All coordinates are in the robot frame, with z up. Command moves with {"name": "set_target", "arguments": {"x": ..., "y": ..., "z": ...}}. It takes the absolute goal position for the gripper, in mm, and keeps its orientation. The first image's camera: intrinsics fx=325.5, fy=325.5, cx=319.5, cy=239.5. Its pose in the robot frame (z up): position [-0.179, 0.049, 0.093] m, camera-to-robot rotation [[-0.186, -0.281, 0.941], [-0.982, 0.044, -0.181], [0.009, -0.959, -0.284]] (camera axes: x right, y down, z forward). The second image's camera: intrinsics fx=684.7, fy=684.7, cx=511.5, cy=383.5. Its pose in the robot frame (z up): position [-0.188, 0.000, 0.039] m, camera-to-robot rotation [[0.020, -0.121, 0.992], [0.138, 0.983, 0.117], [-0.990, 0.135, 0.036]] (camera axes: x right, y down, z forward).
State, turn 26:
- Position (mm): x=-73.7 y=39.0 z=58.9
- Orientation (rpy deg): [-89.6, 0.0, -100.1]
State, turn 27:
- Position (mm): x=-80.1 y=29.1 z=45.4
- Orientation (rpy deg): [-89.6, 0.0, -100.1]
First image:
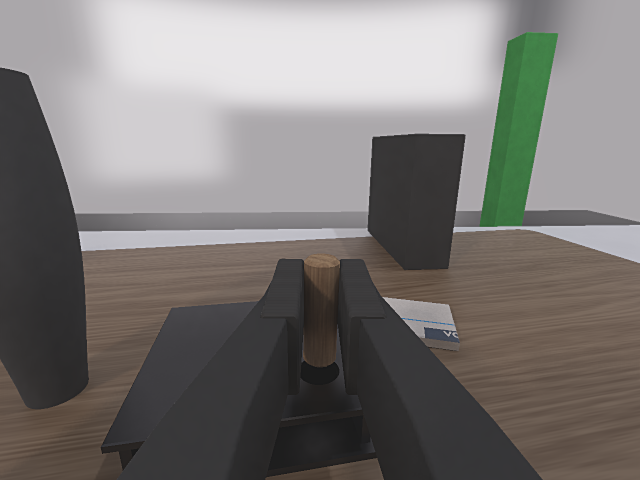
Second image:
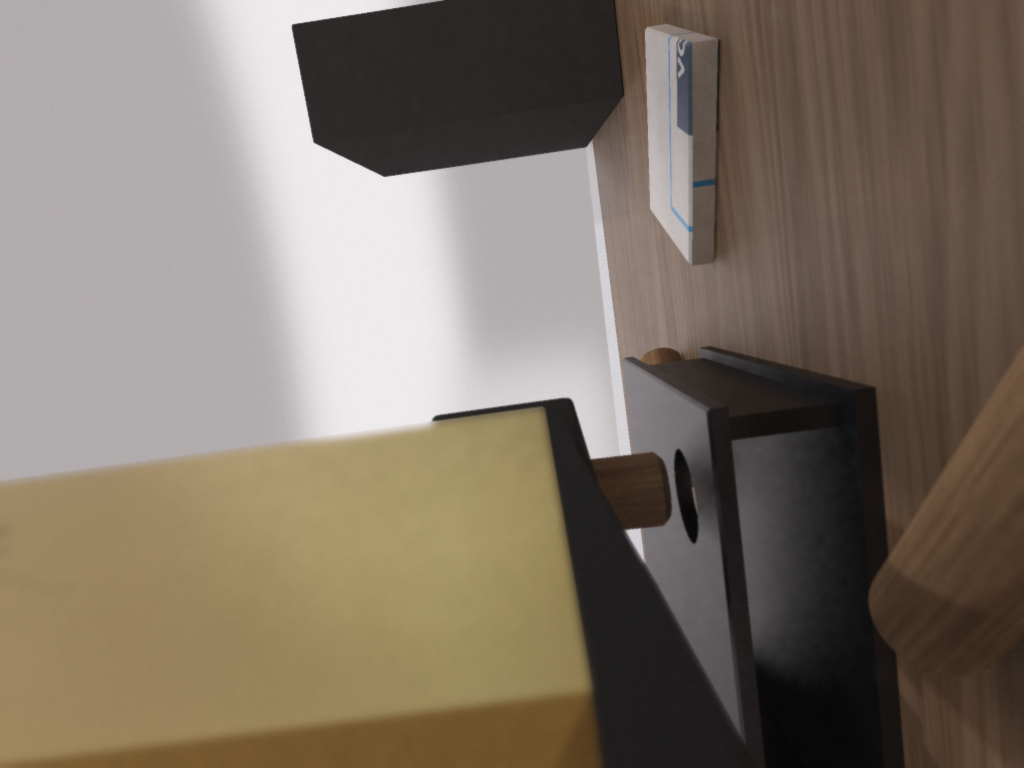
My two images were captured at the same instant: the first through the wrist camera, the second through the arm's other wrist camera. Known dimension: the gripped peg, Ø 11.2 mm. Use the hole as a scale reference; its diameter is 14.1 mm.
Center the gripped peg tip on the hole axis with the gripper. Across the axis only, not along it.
{"name": "set_target", "arguments": {"x": -82.7, "y": 29.9, "z": 45.4}}

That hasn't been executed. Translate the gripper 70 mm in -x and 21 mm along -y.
{"name": "set_target", "arguments": {"x": -150.1, "y": 8.1, "z": 45.4}}
